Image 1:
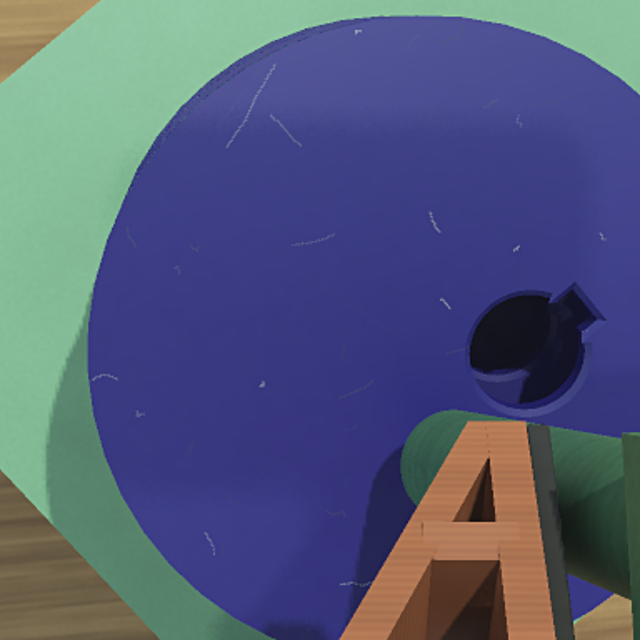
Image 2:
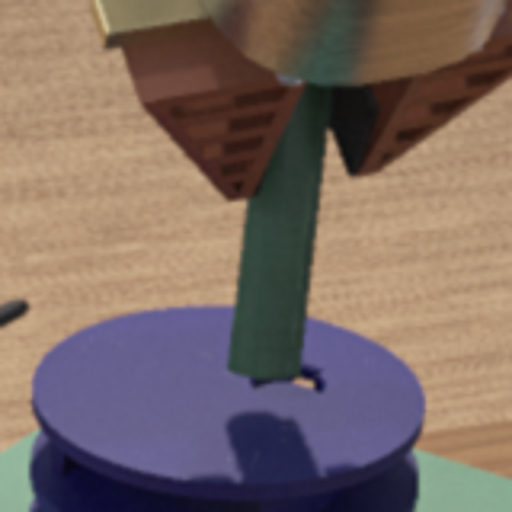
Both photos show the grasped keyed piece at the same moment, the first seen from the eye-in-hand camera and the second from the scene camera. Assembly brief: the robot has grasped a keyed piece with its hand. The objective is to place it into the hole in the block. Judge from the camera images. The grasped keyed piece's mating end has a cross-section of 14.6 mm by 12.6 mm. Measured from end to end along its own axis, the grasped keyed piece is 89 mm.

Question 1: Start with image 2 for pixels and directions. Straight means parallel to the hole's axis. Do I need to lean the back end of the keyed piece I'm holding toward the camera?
Yes.
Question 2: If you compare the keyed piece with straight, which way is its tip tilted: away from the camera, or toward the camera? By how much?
Toward the camera, 14.8 degrees
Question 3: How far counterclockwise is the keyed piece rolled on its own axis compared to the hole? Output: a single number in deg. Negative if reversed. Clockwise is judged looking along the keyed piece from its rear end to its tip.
-39.4
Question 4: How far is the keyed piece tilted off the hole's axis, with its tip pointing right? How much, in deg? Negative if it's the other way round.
-3.5
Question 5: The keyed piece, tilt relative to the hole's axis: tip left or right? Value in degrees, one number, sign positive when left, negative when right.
3.5
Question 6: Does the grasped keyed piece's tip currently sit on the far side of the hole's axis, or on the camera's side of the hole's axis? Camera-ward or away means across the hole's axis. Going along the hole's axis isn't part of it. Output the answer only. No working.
camera's side
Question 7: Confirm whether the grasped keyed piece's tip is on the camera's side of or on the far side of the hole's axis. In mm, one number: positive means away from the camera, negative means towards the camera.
-13.9
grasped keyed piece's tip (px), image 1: [452, 464]
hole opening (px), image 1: [528, 353]
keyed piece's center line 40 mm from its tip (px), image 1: [603, 509]
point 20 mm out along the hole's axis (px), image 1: [573, 398]
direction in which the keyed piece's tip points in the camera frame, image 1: [-0.26, 0.10, 0.96]
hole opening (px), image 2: [288, 382]
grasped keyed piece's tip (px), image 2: [258, 372]
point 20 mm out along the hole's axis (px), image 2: [293, 292]
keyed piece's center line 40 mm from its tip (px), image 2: [281, 172]
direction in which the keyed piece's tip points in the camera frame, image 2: [-0.12, 0.99, 0.01]
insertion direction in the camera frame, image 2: [-0.05, 0.96, 0.27]
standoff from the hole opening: 8.6 mm
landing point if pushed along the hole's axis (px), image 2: [256, 412]
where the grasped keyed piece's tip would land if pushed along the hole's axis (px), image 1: [439, 442]
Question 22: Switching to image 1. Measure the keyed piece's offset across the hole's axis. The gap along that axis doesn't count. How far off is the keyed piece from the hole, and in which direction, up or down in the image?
10.7 mm down
